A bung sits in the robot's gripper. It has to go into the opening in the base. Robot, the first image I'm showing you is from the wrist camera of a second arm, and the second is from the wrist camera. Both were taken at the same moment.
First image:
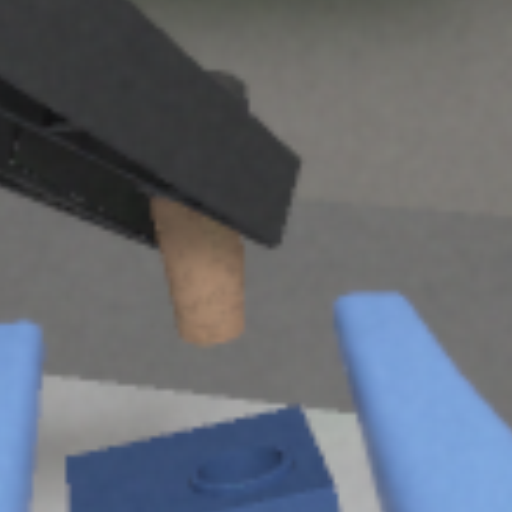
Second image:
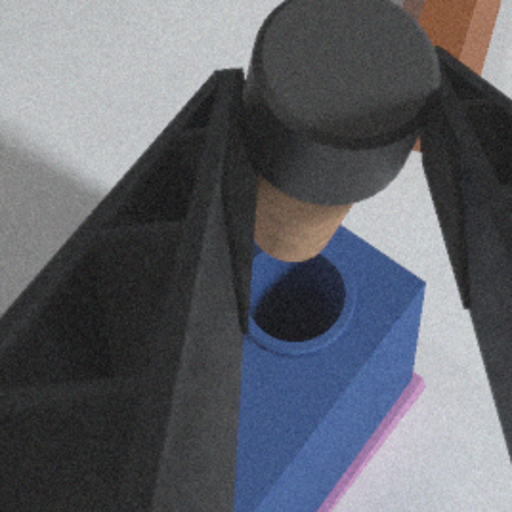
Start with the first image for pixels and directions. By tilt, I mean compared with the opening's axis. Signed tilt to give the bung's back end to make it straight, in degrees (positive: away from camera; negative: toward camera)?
+9°

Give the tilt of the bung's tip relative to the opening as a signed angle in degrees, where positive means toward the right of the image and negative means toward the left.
-4°

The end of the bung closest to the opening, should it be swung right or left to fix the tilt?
It should be swung right.
